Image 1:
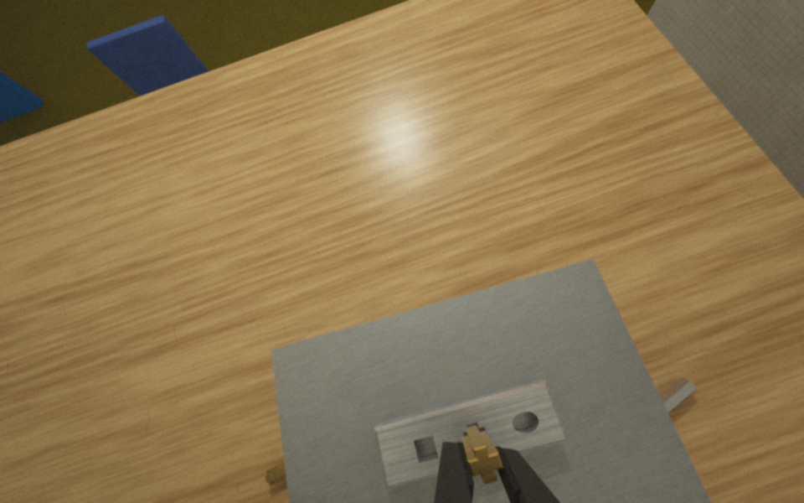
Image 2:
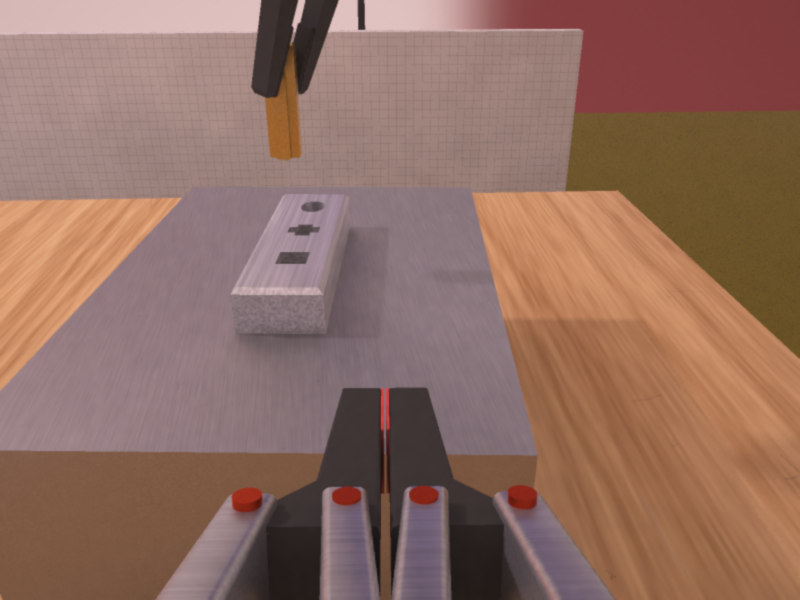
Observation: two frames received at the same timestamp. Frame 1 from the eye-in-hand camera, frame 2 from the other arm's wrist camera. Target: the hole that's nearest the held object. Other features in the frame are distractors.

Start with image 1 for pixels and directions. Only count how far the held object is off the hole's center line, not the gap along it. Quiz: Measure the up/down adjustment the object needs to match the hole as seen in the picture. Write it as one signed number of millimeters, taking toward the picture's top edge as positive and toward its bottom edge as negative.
-3 mm
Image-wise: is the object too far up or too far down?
Too far up
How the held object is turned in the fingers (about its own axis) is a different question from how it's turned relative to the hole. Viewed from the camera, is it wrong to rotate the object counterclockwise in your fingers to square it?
Yes
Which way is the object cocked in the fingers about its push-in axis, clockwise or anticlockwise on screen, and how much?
anticlockwise, 21.1°
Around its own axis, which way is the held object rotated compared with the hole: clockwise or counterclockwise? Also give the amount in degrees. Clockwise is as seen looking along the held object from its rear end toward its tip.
counterclockwise, 0.8°
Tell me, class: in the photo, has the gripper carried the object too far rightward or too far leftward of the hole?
It has carried it too far leftward.
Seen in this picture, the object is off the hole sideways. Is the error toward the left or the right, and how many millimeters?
Toward the left, 3 mm
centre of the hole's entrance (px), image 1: (475, 435)
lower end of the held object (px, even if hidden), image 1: (474, 439)
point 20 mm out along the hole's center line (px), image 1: (479, 445)
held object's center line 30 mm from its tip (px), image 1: (482, 459)
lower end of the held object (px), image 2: (286, 156)
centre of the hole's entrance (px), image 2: (303, 229)
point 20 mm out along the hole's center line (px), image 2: (300, 176)
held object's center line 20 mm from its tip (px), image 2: (281, 97)
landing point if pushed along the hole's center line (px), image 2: (292, 231)
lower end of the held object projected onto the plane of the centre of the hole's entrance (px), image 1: (469, 427)
